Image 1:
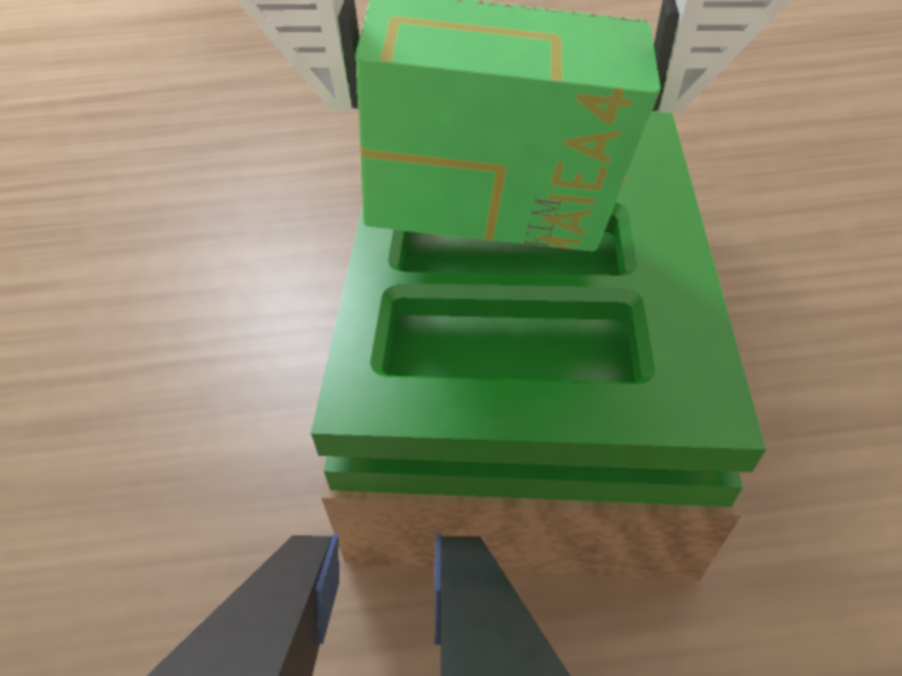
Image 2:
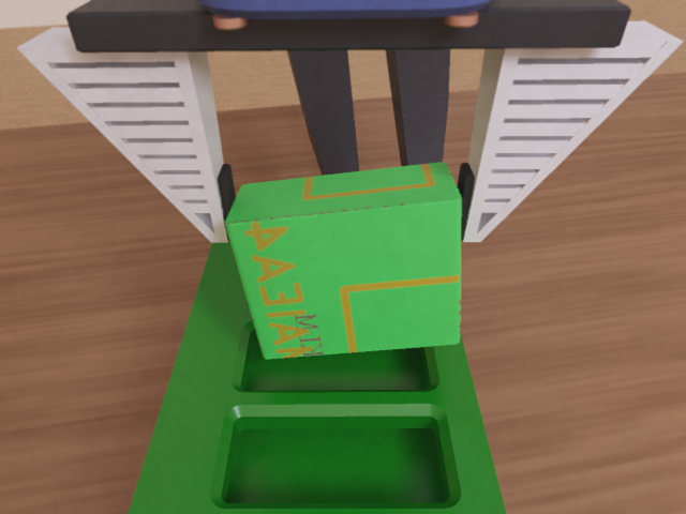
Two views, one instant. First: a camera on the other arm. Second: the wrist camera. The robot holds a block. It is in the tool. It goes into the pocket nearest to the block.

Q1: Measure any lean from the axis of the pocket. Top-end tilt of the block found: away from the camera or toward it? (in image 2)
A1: The top end is tilted 7° away from the camera.

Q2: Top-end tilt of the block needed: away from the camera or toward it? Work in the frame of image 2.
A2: The top end needs tilting 7° toward the camera.

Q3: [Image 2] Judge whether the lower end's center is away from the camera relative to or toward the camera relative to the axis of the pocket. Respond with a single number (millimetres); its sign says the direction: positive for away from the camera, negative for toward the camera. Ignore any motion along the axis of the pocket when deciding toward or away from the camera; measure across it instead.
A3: 1.4

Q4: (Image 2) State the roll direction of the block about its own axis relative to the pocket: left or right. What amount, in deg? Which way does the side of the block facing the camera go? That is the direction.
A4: 1° left

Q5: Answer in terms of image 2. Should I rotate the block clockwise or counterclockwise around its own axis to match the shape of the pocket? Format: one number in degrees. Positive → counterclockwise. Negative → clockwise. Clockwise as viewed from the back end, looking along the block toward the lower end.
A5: 1

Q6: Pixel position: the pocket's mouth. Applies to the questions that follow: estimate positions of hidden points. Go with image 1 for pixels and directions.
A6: [510, 235]

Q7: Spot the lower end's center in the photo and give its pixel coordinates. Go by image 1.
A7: [482, 204]

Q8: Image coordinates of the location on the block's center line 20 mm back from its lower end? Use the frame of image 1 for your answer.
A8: [495, 126]

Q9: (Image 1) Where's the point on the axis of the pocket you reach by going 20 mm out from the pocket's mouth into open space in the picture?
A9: [514, 157]

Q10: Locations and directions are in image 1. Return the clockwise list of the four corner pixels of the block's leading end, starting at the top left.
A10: [375, 159], [594, 183], [598, 252], [361, 226]

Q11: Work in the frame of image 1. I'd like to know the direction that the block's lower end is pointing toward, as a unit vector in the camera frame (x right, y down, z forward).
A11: [-0.07, 0.54, 0.84]

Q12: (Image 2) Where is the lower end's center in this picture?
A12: [359, 325]

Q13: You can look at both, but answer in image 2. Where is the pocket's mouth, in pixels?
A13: [335, 353]

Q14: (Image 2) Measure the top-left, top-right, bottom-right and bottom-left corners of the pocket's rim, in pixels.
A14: [249, 324], [421, 323], [432, 384], [238, 385]

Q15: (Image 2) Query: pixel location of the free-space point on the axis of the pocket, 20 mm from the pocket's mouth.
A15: [334, 299]

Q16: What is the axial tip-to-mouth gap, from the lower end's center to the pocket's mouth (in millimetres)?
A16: 9.4

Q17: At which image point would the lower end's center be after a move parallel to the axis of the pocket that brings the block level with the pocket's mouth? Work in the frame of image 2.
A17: [358, 349]

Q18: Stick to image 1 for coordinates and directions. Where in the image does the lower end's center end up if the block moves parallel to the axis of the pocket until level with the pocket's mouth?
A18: [482, 238]

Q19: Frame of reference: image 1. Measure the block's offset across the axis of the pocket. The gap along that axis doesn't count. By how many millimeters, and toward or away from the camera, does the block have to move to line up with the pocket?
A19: 1.3 mm away from the camera.

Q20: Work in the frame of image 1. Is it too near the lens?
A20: Yes

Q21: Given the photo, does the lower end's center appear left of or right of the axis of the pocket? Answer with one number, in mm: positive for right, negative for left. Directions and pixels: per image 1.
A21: -6.2

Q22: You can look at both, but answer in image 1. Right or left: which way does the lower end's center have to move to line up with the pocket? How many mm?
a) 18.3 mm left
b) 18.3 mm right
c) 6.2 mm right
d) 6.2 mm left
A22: c
